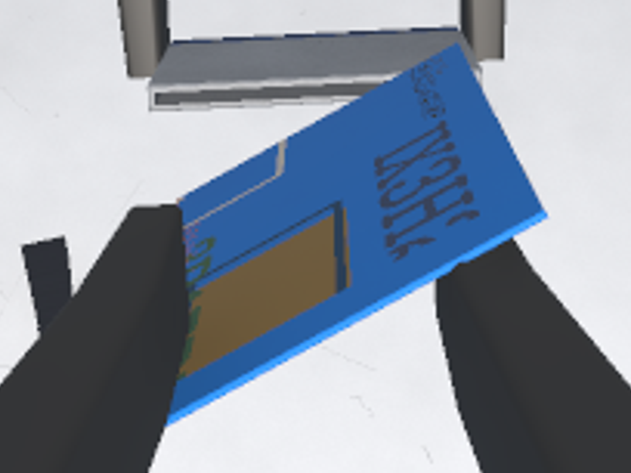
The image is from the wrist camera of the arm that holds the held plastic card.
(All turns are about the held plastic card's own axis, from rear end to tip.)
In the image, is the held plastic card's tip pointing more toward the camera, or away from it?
away
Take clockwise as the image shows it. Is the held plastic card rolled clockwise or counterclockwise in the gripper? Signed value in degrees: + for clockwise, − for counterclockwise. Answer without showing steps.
-27
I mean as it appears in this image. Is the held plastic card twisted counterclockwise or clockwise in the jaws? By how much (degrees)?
counterclockwise, 27 degrees
